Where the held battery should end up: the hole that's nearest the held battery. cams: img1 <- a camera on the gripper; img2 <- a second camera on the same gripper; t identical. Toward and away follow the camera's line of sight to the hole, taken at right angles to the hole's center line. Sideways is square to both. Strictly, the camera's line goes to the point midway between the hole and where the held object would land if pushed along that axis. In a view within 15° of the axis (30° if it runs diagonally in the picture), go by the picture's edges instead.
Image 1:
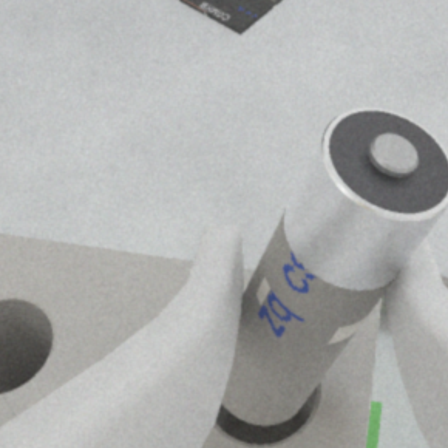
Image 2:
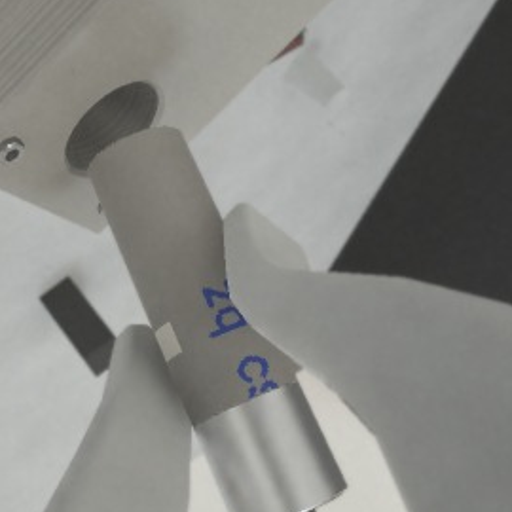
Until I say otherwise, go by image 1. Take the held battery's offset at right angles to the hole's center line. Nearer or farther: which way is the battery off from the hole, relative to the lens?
Nearer
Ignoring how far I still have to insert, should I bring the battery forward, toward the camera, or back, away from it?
I should bring it back.
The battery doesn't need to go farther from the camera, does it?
Yes, it does.
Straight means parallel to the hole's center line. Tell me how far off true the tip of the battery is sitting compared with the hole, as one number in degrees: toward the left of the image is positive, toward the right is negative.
18°
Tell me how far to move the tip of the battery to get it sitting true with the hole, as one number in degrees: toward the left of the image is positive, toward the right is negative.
-18°
